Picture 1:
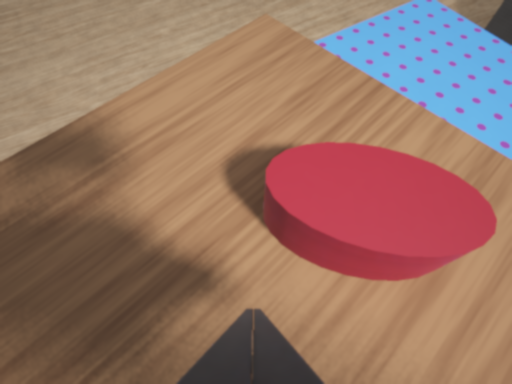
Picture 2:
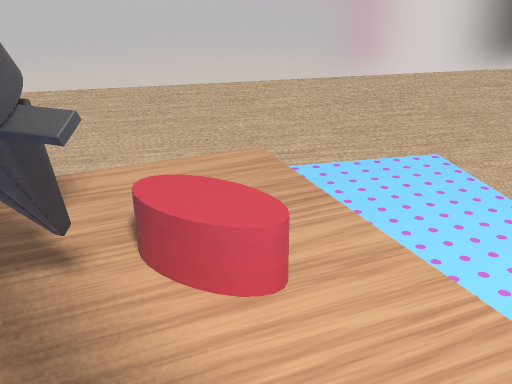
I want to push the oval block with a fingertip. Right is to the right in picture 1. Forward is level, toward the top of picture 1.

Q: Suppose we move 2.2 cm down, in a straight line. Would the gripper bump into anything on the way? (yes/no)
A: no

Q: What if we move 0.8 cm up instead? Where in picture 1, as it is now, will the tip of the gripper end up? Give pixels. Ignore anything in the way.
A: [253, 315]

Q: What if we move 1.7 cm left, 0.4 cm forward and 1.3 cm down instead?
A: [216, 312]

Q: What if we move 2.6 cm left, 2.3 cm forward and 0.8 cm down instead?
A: [198, 268]

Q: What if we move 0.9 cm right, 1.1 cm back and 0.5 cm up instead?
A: [277, 348]
